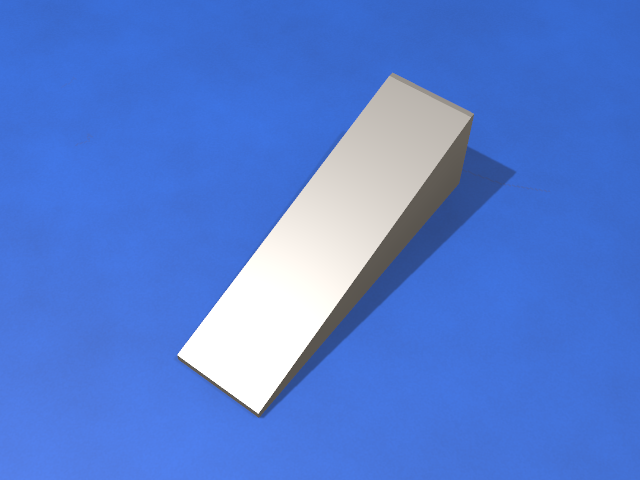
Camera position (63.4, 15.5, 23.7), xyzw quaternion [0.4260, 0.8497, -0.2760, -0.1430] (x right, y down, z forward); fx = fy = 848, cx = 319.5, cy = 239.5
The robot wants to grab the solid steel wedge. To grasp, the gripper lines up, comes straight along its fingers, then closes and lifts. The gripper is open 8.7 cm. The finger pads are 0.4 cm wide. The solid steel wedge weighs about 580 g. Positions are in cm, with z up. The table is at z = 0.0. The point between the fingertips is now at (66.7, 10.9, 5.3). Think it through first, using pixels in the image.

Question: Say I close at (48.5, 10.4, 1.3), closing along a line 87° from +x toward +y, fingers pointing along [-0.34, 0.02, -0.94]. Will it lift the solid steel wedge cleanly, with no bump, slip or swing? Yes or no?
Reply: Open fingertips: (356, 209) and (584, 357)
Their height above the table: 1.3 cm
Way in: a finger hits the solid steel wedge at (342, 198).
Answer: No
